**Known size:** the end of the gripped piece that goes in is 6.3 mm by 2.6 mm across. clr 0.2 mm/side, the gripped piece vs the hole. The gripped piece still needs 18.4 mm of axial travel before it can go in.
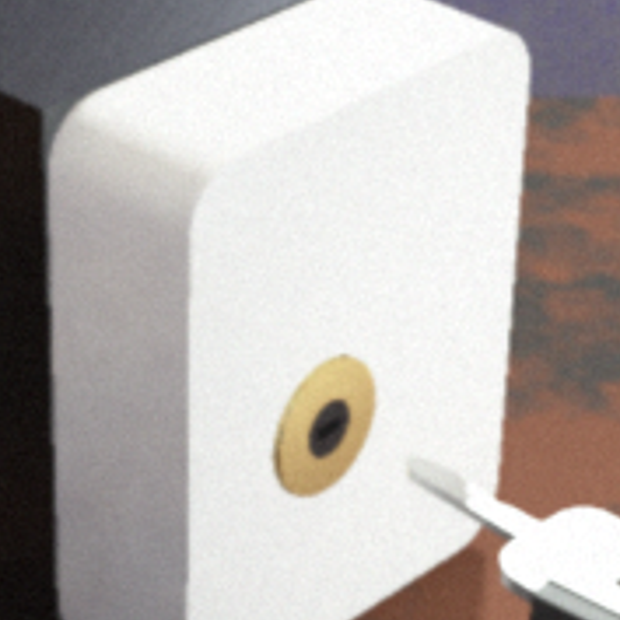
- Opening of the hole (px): [329, 428]
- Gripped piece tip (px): [408, 461]
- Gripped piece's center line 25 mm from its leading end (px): [506, 520]
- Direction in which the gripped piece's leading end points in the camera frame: [-0.74, -0.47, 0.49]
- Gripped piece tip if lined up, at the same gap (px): [403, 465]
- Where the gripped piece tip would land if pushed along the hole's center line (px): [334, 424]
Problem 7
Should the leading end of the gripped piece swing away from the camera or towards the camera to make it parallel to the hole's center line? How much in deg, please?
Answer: 2° towards
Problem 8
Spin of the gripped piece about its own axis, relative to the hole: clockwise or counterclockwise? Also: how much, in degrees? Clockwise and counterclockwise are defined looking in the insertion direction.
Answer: Unclear from this view: somewhere between 31° clockwise and 15° counterclockwise. A closer look or another angle would help.
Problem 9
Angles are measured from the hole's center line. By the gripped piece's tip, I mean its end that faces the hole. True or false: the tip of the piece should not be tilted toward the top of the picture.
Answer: True
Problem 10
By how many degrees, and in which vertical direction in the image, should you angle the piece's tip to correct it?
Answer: 4° down
